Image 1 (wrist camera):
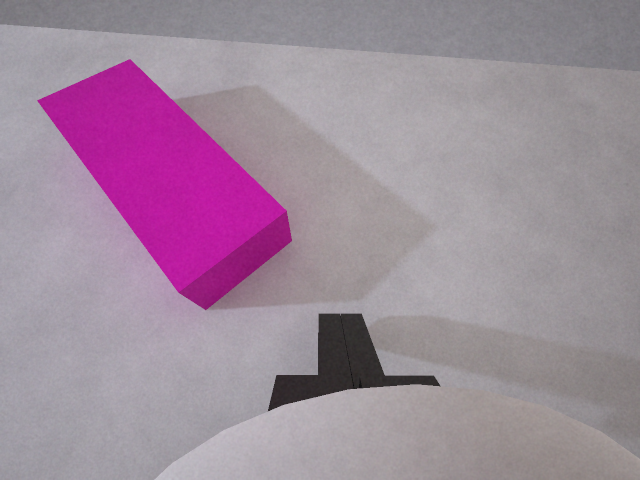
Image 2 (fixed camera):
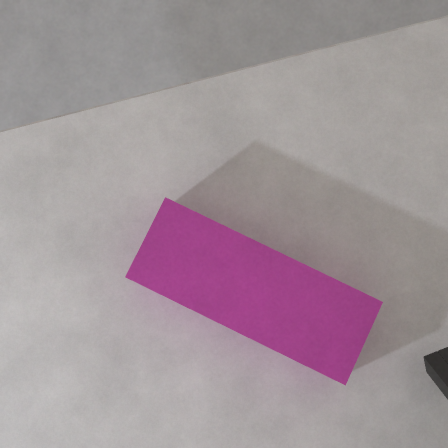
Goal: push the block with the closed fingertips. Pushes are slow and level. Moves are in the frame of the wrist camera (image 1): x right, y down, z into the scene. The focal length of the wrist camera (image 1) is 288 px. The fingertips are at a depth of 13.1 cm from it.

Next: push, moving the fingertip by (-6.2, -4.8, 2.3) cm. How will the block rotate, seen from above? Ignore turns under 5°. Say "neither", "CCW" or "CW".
neither

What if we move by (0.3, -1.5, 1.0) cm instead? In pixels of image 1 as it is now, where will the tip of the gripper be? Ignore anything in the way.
(345, 288)
